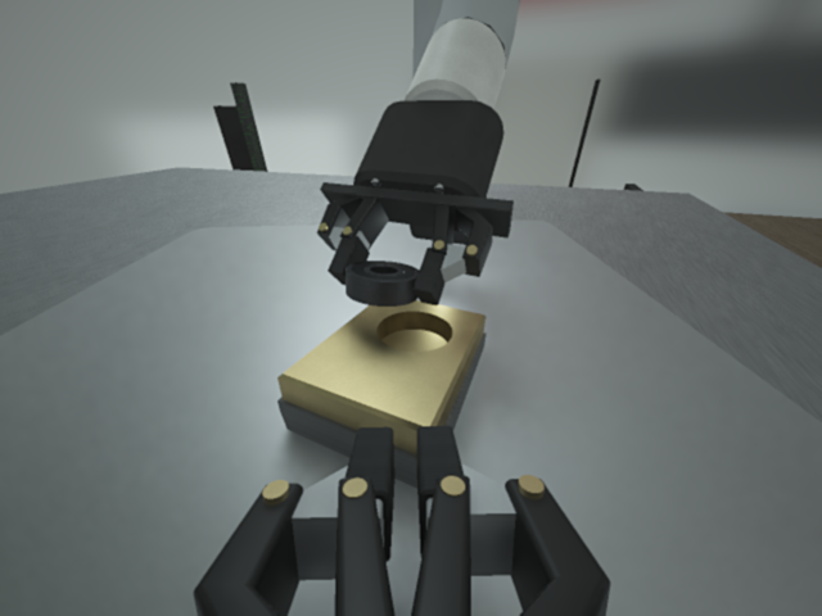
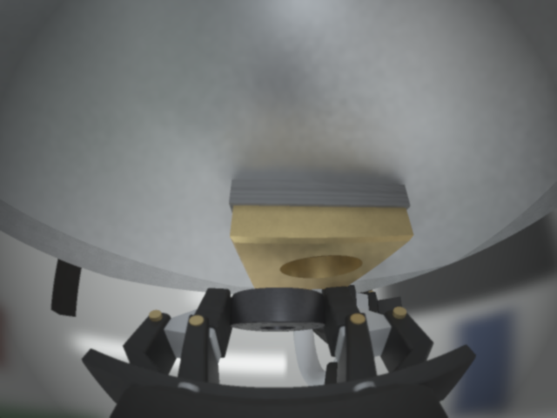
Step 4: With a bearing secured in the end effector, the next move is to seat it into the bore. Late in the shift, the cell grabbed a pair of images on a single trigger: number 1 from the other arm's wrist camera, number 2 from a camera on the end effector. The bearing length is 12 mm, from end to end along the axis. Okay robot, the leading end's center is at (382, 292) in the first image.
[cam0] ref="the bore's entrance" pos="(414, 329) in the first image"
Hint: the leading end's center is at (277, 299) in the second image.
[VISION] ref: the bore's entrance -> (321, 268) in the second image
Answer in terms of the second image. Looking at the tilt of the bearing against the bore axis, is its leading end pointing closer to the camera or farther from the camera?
farther

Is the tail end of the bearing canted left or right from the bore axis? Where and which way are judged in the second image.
right

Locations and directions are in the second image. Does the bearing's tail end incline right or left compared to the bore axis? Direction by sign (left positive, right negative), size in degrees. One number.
-2

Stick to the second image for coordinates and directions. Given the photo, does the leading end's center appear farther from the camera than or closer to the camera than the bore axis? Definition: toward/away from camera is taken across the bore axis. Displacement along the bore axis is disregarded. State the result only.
closer

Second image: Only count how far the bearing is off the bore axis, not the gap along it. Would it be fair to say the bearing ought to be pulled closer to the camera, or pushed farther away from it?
pushed
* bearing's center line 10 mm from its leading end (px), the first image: (383, 273)
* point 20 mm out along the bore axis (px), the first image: (416, 291)
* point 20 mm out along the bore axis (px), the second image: (323, 313)
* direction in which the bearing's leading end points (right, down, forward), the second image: [-0.02, -0.79, 0.61]
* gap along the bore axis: 14.0 mm
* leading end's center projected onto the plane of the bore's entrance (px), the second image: (277, 266)
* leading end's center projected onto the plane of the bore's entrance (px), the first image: (383, 317)
